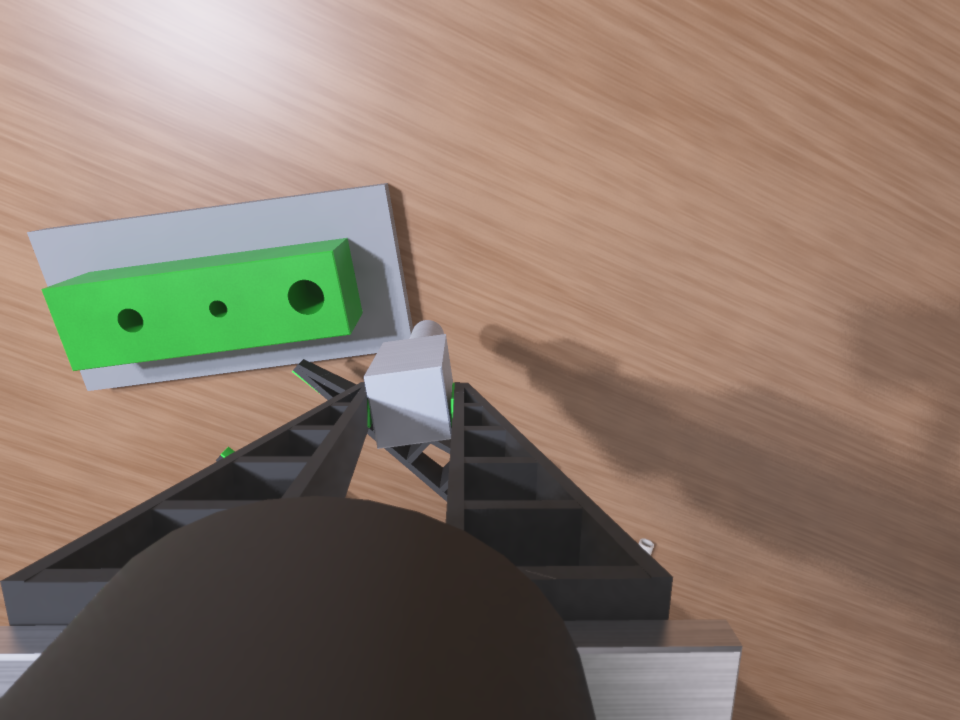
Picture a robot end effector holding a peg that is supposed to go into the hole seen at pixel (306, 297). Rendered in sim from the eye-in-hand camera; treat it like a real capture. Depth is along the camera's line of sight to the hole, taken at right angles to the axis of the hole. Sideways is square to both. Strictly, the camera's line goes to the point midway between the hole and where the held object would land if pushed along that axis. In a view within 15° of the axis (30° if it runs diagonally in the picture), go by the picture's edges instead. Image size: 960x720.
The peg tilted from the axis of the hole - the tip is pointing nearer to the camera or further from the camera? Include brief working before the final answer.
If it were straight, the peg would be seen about 18° from end-on
It's seen about 13° from end-on
Its rear end leans 18 - 13 = 5° nearer to the camera, so its tip points further from the camera
Answer: further
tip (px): [428, 335]
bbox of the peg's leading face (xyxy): [412, 320, 444, 351]
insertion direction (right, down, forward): [-0.04, -0.34, 0.94]
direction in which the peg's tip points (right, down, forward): [-0.04, -0.25, 0.97]
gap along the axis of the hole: 10.0 mm
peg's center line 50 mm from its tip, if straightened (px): [421, 377]
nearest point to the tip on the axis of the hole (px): [300, 303]
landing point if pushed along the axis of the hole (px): [429, 329]
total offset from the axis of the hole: 56.5 mm
